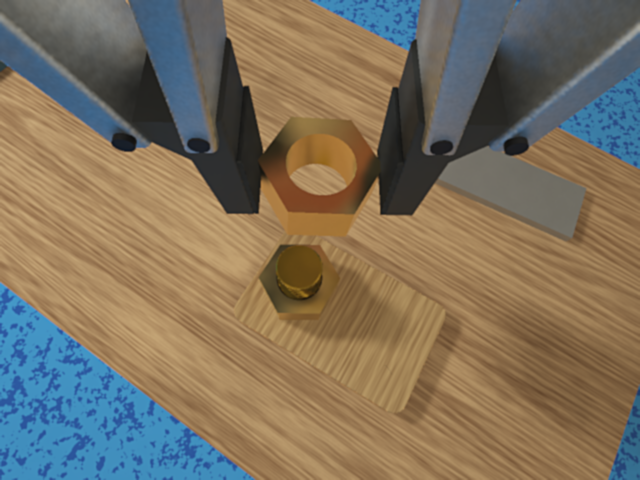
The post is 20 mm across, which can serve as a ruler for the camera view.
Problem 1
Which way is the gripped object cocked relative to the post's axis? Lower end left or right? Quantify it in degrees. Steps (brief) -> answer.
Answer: Lower end at x=316, y=191
10 mm back along its center line: x=319, y=175
If it were straight, that would be at x=317, y=175
The difference has a component of 1.5 px right
At about 3.25 px/mm, that's 1.5 / 3.25 = 0.5 mm
Its upper end leans asin(0.5 / 10) = 3° that way, so its lower end points left
Answer: Left, 3°

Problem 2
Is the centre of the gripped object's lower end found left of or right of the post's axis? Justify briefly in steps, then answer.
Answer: Lower end at x=316, y=191, post at x=299, y=266
Gap along the axis ≈ 40.0 mm
Pushed straight on, it lands at x=313, y=235
Its miss has a component of 14.0 px right
Scale that way ≈ 2.4 px/mm
Offset = 14.0 / 2.4 = 5.8 mm
Answer: Right

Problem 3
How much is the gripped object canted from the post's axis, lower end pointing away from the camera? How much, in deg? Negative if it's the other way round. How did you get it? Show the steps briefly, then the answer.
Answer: If it were straight, the gripped object would be seen about 28° from end-on
It's seen about 28° from end-on
Its upper end leans 28 - 28 = 0°
Answer: 0

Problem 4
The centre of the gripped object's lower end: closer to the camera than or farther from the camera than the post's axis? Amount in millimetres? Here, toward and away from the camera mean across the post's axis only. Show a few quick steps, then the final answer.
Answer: Lower end at x=316, y=191, post at x=299, y=266
Gap along the axis ≈ 40.0 mm
Pushed straight on, it lands at x=313, y=235
Its miss has a component of 31.0 px farther from the camera
Scale that way ≈ 2.26 px/mm
Offset = 31.0 / 2.26 = 13.7 mm
Answer: Farther, 13.7 mm
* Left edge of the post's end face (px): x=277, y=265
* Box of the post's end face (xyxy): [277, 245, 320, 287]
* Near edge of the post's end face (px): x=298, y=287
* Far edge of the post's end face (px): x=299, y=245
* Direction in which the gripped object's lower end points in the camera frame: [-0.09, 0.36, 0.93]
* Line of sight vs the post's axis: 17°
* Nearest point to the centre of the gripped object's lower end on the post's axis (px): x=297, y=228
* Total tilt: 3°
